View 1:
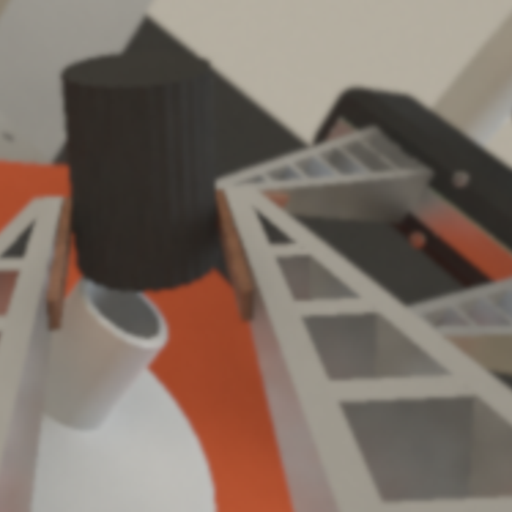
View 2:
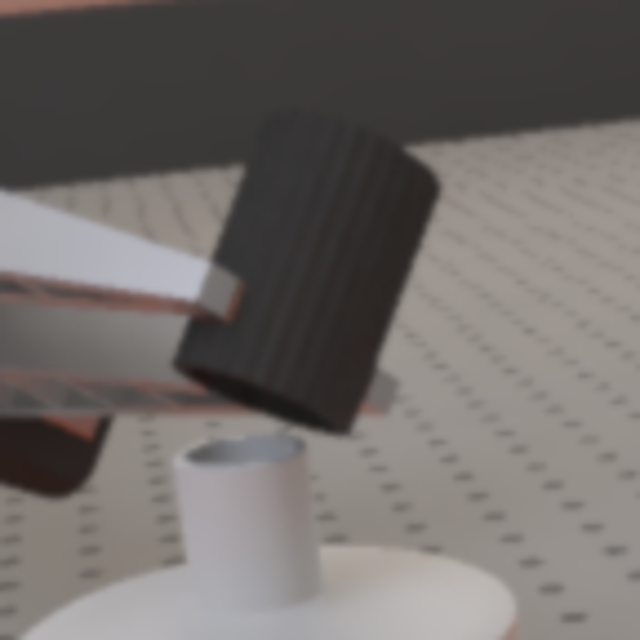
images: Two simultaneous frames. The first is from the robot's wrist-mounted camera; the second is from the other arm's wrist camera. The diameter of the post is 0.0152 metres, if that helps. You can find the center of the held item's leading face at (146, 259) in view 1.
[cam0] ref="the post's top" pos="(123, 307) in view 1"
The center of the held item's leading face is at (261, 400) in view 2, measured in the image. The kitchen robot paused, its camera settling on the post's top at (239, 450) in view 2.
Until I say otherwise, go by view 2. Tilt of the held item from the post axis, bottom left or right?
left
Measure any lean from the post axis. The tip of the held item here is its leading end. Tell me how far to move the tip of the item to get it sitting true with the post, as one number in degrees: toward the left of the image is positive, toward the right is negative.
-27.9°
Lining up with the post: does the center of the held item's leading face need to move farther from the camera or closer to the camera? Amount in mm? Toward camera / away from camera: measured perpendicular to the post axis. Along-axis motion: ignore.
farther, 3.7 mm
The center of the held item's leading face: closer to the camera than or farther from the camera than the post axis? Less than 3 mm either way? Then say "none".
closer
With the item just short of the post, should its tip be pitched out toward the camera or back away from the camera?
Back away from the camera
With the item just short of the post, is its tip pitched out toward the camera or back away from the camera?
Out toward the camera
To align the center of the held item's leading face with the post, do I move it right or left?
left
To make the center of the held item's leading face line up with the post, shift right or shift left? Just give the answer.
left
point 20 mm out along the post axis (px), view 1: (200, 200)
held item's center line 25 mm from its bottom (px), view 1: (137, 95)
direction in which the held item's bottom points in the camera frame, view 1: [0.06, 0.96, 0.28]
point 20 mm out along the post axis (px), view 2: (215, 270)
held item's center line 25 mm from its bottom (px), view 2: (340, 187)
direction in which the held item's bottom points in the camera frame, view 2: [-0.35, 0.94, -0.03]
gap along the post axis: 6.1 mm
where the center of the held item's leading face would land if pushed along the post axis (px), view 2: (268, 454)
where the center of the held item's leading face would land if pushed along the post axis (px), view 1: (125, 290)
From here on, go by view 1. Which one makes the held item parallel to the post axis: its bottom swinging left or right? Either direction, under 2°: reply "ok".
left
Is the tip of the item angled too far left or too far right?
Too far right
